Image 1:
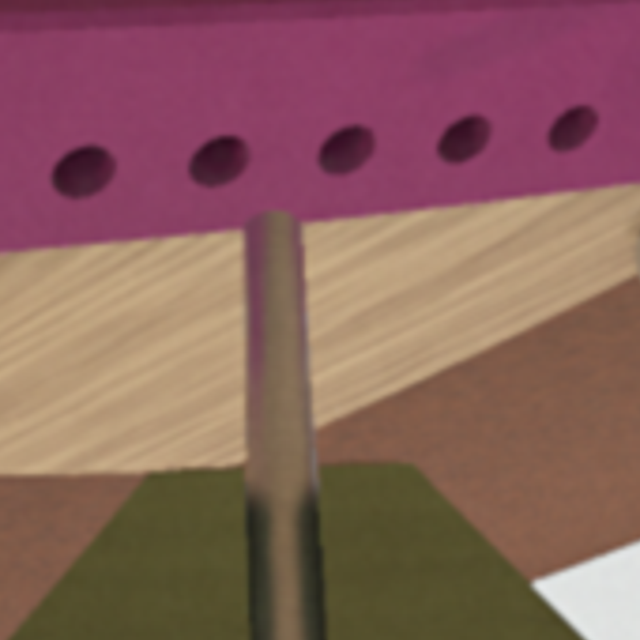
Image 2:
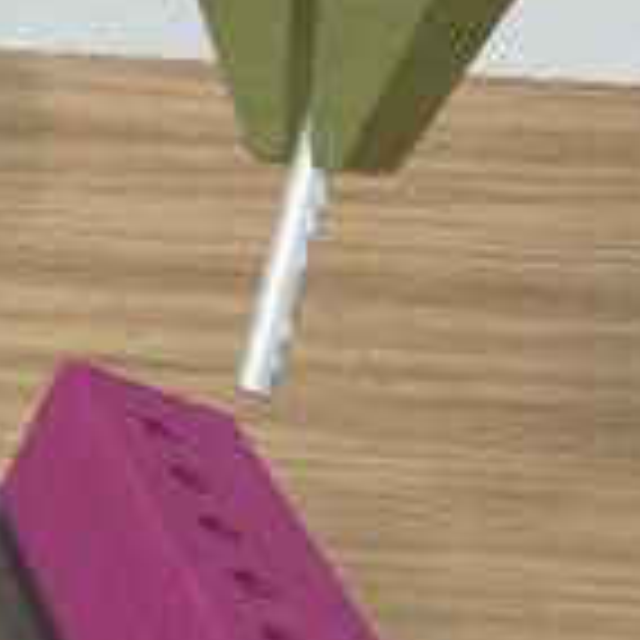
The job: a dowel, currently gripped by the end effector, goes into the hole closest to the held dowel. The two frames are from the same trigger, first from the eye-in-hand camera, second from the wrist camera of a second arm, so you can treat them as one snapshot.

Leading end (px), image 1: (272, 229)
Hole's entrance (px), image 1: (219, 161)
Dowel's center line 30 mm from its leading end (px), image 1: (285, 580)
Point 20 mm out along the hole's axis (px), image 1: (325, 340)
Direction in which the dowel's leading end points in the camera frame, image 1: [-0.05, -0.54, 0.84]
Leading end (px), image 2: (253, 395)
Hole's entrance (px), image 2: (191, 478)
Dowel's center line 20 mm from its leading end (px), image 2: (303, 203)
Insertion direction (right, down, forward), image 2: [-0.45, 0.85, 0.27]
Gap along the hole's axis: 10.5 mm
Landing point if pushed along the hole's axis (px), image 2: (207, 483)
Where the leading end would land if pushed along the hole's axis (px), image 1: (219, 140)
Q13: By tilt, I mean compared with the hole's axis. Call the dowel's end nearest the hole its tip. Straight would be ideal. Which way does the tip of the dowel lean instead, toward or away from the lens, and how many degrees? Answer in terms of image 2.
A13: Toward the lens, 17°
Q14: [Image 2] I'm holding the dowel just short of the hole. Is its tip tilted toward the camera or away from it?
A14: Toward the camera.
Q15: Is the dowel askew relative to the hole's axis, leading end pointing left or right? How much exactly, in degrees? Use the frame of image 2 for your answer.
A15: Right, 13°
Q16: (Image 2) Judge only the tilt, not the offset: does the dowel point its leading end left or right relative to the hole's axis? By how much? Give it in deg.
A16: Right, 13°
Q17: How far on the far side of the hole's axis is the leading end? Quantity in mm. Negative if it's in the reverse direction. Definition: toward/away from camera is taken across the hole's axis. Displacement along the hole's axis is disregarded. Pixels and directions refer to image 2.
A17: 1.3
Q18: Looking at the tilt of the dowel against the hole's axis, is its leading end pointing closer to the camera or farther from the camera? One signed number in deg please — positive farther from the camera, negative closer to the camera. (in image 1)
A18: 8
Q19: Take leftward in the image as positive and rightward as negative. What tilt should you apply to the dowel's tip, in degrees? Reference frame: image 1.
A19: 19°
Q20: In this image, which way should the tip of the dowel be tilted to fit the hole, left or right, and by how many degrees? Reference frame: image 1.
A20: Left, 19 degrees
